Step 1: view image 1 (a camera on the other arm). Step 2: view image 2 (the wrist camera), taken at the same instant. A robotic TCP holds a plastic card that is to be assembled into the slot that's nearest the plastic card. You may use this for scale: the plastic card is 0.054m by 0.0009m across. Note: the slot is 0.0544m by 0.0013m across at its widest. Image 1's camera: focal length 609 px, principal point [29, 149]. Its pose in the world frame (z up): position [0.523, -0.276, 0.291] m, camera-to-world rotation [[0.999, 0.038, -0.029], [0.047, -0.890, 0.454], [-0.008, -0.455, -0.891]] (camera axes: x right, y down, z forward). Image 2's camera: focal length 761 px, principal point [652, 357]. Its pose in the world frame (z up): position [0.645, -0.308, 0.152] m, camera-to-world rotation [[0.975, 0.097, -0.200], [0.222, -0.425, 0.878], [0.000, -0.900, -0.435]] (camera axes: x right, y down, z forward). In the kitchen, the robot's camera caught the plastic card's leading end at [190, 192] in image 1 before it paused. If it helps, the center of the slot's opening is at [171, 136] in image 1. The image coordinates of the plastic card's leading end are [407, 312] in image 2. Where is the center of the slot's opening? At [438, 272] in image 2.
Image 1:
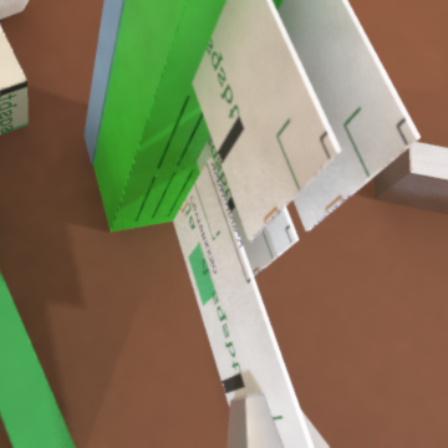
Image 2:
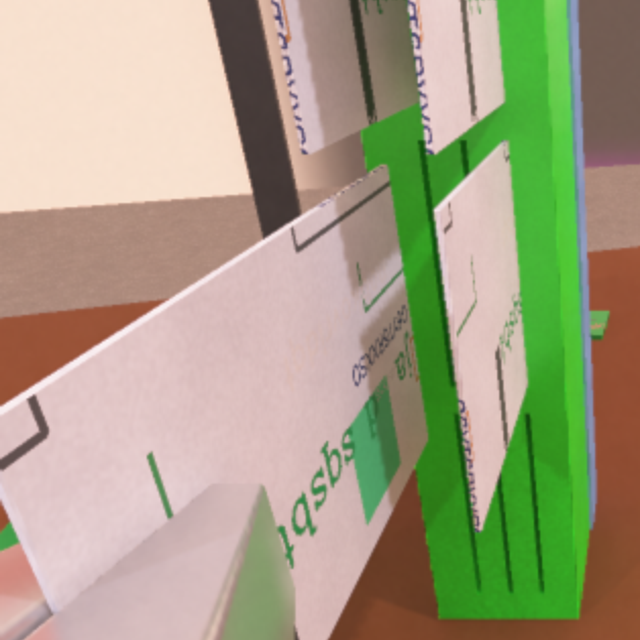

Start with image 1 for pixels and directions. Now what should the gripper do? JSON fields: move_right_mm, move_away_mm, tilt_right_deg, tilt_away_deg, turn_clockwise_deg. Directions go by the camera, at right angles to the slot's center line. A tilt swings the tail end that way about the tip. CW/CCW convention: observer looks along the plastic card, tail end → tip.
{"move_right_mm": 0.0, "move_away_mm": 0.1, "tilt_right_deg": 0, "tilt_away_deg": 0, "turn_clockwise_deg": 0}
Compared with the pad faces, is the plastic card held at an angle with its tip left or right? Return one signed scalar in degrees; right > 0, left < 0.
0
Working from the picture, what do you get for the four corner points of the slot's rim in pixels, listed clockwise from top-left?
[186, 98], [189, 97], [160, 167], [157, 167]
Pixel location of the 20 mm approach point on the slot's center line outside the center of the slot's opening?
[188, 186]
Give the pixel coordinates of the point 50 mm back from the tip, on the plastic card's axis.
[238, 341]
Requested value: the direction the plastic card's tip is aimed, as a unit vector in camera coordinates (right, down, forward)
[-0.18, -0.88, 0.45]
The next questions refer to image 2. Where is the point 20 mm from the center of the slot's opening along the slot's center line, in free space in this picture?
[411, 308]
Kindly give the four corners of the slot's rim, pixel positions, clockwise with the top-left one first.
[418, 145], [425, 145], [455, 382], [449, 382]
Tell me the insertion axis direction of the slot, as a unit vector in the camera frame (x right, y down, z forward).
[0.00, -0.44, 0.90]
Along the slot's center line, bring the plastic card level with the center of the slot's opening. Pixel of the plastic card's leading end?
[438, 272]
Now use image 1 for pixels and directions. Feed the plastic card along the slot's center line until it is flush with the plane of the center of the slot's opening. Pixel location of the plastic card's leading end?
[171, 136]
